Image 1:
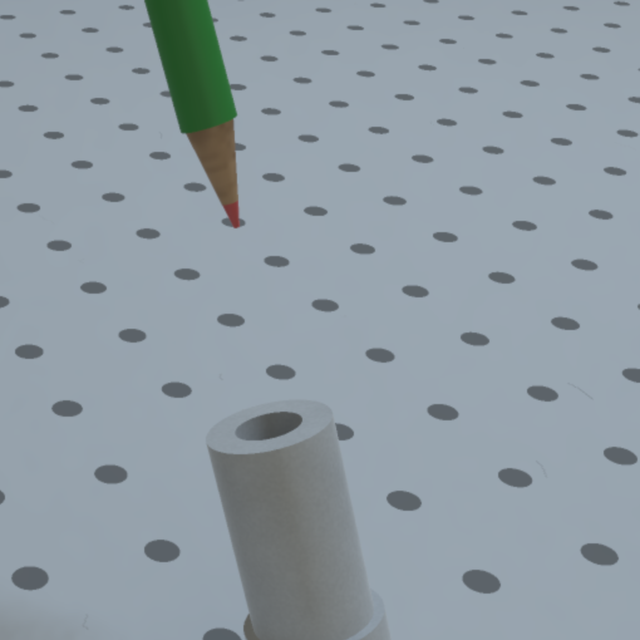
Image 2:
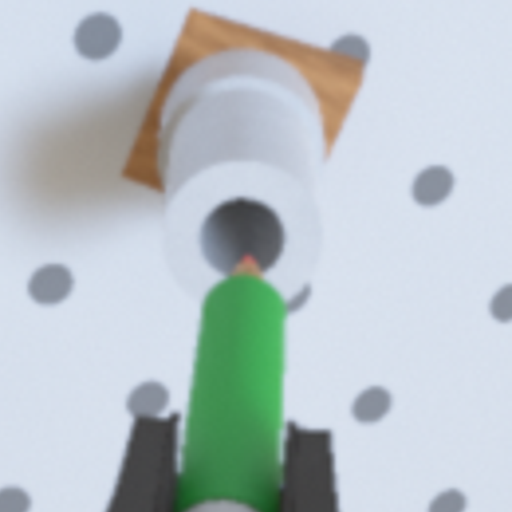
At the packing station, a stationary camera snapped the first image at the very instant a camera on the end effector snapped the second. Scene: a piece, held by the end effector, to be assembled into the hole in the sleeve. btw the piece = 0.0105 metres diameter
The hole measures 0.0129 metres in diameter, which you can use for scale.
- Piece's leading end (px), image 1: [236, 227]
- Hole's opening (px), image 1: [268, 426]
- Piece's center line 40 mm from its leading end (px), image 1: [178, 11]
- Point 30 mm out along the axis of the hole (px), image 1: [233, 276]
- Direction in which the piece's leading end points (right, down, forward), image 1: [0.31, 0.89, 0.34]
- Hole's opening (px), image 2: [242, 238]
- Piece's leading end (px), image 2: [248, 260]
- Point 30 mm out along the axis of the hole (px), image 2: [242, 308]
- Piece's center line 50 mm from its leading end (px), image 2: [234, 413]
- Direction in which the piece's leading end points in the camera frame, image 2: [0.11, -0.40, 0.91]
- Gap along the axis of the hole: 36.5 mm
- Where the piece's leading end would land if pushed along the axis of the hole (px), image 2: [247, 179]
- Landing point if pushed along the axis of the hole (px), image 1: [277, 406]
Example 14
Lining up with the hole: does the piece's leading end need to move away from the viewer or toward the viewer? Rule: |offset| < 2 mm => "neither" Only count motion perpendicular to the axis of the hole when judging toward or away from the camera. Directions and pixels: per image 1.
Toward
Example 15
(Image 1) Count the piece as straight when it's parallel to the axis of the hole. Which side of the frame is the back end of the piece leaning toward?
Left
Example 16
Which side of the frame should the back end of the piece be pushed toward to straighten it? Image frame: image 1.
Right
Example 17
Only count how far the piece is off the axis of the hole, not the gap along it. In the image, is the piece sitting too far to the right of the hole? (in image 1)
Yes
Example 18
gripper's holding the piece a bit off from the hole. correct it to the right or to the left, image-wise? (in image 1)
to the left
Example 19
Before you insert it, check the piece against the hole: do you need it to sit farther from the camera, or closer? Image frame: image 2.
Farther
